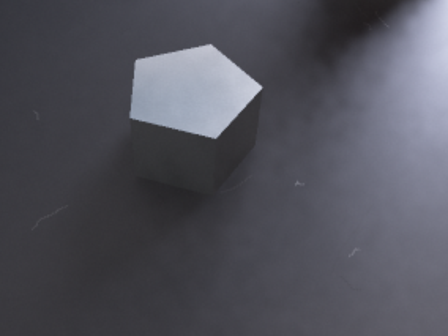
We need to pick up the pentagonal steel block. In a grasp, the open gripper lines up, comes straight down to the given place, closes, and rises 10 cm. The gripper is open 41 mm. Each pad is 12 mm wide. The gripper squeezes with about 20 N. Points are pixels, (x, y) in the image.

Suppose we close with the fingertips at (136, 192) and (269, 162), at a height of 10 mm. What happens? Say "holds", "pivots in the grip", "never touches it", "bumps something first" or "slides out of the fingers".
slides out of the fingers
